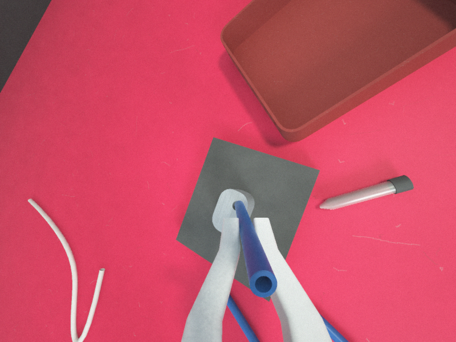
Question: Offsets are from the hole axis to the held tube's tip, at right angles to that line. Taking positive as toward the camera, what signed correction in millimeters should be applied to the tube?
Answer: -4 mm
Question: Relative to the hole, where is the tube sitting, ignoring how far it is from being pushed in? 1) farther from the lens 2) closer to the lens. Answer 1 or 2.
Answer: 2
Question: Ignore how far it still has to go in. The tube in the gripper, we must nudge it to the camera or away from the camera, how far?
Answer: Away from the camera, 4 mm.
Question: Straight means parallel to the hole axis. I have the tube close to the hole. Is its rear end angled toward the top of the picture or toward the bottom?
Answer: Bottom
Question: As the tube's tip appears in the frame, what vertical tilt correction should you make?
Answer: Tip tilted down
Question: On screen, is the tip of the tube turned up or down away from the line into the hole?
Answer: up
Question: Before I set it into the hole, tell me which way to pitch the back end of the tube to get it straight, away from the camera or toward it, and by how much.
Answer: Away from the camera by 21°
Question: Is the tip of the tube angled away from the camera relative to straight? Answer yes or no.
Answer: yes
